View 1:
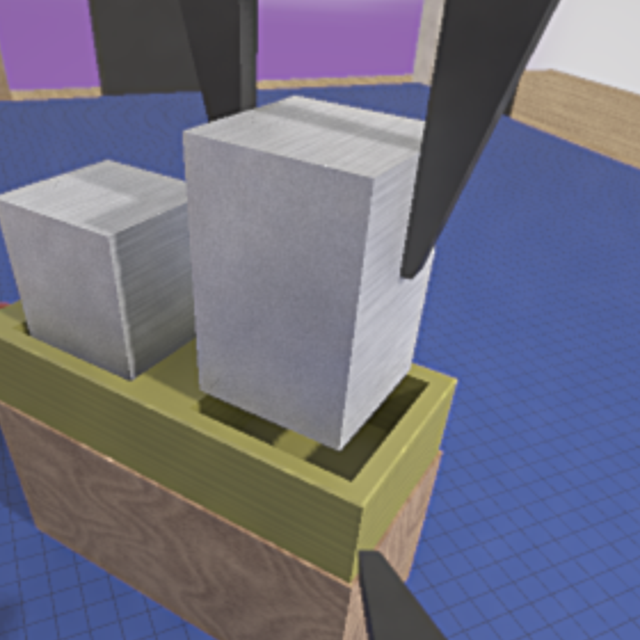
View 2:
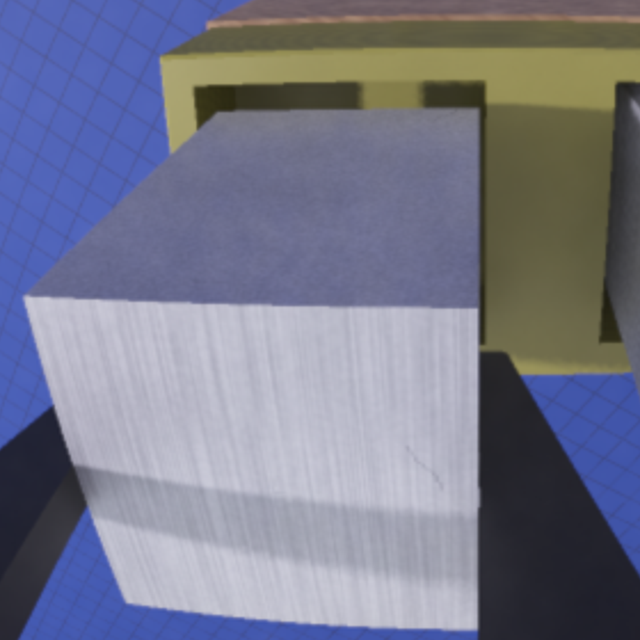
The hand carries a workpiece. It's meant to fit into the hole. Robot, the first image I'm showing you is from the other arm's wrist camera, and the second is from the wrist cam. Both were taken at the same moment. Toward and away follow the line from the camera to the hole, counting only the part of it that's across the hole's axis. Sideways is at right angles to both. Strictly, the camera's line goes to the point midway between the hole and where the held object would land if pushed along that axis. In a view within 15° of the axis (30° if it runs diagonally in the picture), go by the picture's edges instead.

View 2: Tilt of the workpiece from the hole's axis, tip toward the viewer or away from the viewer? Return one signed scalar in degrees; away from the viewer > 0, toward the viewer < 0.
0
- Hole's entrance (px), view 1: (314, 395)
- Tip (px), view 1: (308, 379)
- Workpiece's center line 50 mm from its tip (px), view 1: (320, 219)
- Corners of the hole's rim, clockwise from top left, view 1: (189, 408), (287, 330), (430, 382), (351, 482)
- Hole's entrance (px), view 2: (343, 221)
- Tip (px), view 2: (352, 232)
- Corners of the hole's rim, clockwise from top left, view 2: (192, 85), (486, 80), (485, 344), (226, 340)
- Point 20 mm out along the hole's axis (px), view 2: (325, 267)
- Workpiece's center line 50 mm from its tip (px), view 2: (299, 384)
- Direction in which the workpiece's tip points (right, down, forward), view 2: [0.00, -0.37, 0.93]
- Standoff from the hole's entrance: 5.1 mm
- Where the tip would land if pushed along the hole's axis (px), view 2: (356, 221)
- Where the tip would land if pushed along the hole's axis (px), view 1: (307, 392)
